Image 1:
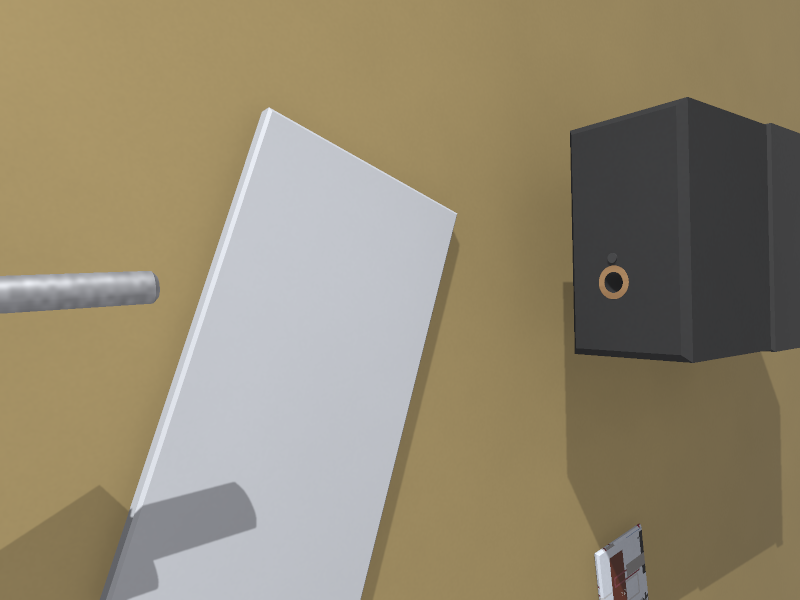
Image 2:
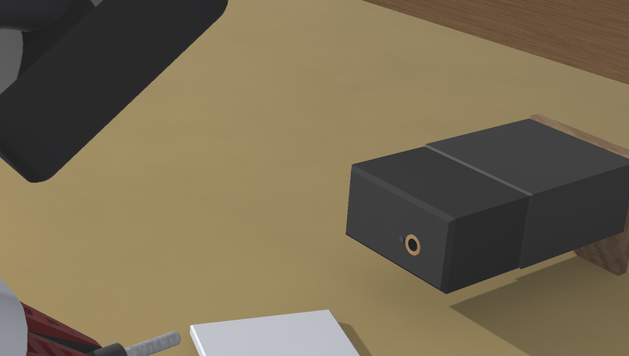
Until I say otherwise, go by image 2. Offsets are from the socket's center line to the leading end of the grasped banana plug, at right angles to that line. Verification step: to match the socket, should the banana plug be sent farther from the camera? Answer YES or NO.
NO

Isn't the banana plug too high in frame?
No

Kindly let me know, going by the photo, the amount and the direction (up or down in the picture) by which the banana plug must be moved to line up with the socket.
Up, 4.4 mm

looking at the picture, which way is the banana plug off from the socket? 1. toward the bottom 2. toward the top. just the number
1

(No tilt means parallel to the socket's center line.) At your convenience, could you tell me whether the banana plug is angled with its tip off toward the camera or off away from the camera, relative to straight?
Away

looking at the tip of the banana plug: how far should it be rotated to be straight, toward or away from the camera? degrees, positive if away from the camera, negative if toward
-2°

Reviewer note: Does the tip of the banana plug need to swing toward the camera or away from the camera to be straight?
The tip needs to swing 2° toward the camera.
